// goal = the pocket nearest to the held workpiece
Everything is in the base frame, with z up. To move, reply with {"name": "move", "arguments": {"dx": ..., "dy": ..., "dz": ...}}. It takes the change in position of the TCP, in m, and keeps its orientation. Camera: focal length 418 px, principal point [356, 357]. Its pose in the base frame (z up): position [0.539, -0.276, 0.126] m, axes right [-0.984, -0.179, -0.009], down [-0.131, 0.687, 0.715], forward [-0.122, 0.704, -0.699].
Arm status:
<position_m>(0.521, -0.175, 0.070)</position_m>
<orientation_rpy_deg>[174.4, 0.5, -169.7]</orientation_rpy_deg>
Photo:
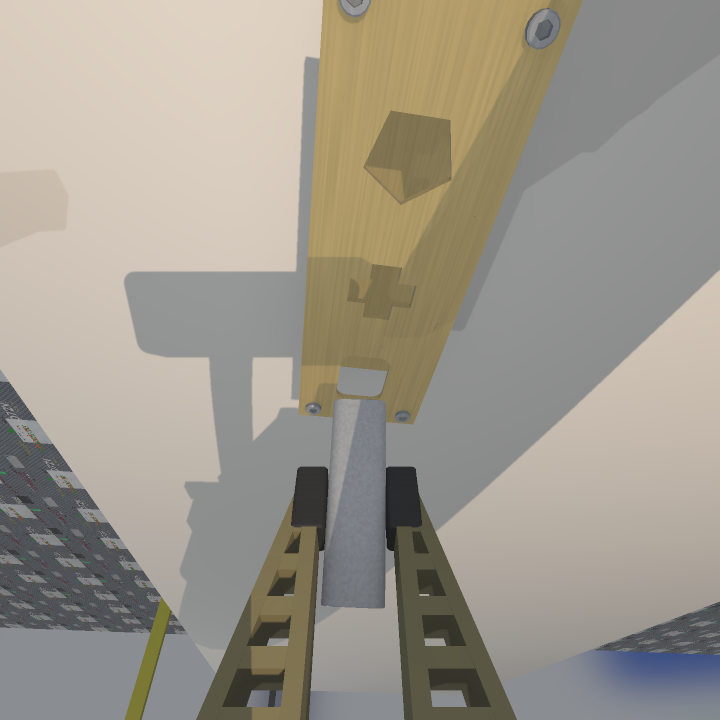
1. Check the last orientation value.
[174.4, 0.5, -169.7]
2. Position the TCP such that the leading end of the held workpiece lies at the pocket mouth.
{"name": "move", "arguments": {"dx": -0.003, "dy": 0.012, "dz": -0.023}}
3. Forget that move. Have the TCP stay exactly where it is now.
{"name": "move", "arguments": {"dx": 0.000, "dy": 0.000, "dz": 0.000}}
